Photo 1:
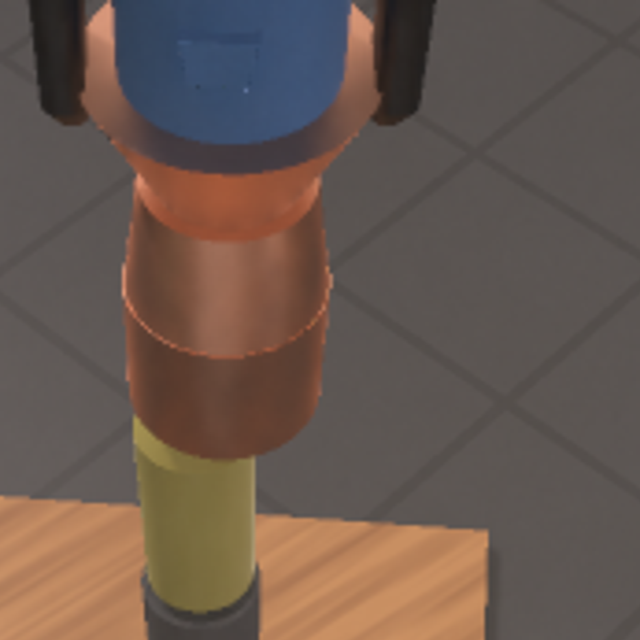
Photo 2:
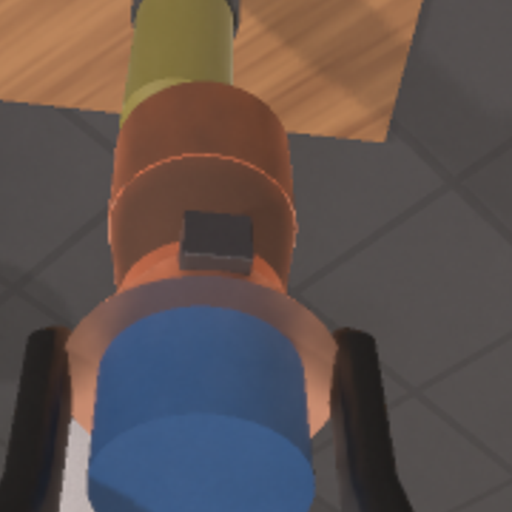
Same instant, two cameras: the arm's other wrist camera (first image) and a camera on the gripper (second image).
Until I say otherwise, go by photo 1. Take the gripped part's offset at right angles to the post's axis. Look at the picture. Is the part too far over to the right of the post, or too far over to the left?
right
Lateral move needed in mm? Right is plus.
-3 mm
